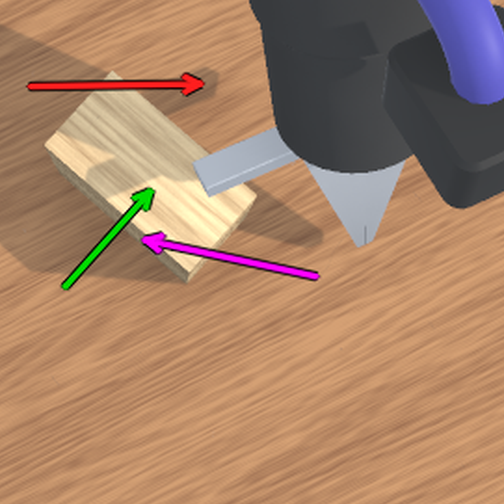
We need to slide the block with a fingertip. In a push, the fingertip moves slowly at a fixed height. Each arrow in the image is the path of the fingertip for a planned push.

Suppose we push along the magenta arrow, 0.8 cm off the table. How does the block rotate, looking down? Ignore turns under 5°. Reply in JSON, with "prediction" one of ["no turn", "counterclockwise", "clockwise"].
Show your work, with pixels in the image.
The push goes from (315, 276) to (145, 240).
In the image, it goes mostly left.
The center of mass is at (151, 183). Projected to the push's height, it's at (152, 192).
The push's line passes below the center of mass.
Pushing left, below the center of mass, turns it clockwise.
Answer: {"prediction": "clockwise"}
